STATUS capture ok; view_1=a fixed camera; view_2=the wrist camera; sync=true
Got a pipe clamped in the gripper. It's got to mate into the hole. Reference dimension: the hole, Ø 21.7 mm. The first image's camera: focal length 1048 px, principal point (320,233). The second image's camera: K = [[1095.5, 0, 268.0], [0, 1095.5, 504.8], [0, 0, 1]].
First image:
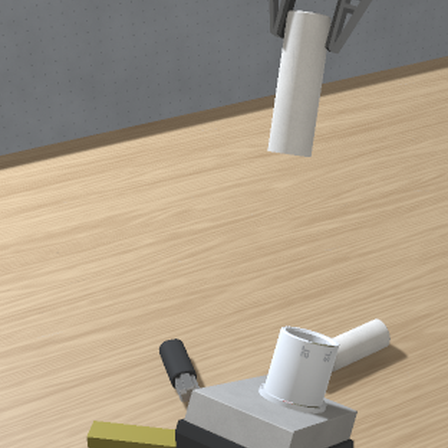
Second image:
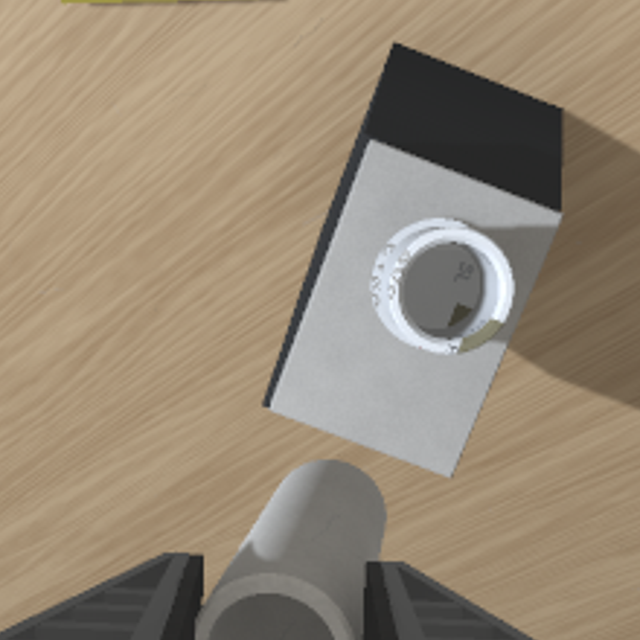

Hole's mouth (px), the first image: (310,336)
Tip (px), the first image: (289,154)
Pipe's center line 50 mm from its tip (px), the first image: (306,36)
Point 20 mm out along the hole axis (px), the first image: (322,294)
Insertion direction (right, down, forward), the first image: [-0.28, 0.96, 0.09]
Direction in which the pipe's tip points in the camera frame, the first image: [-0.15, 0.99, 0.09]
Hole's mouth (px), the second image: (451,291)
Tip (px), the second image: (328,515)
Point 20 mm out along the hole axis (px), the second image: (464,297)
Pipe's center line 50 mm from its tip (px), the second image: (283,625)
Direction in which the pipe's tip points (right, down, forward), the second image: [0.16, -0.25, 0.95]
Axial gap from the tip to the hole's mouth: 79 mm
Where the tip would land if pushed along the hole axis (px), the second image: (320,428)
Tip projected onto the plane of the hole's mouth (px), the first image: (240,328)

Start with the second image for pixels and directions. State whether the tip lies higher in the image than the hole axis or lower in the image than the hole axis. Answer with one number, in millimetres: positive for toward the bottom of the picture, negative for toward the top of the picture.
31

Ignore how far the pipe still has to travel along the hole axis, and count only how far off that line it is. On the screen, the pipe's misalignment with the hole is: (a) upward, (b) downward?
(b) downward

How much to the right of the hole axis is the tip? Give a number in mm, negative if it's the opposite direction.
-29

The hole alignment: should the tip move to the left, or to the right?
Right

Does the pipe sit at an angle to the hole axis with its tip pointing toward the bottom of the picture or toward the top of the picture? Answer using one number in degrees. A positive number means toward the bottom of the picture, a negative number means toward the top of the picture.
0

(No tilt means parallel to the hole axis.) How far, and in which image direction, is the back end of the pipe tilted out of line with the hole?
7° to the left

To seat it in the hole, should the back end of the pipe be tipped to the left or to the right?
right
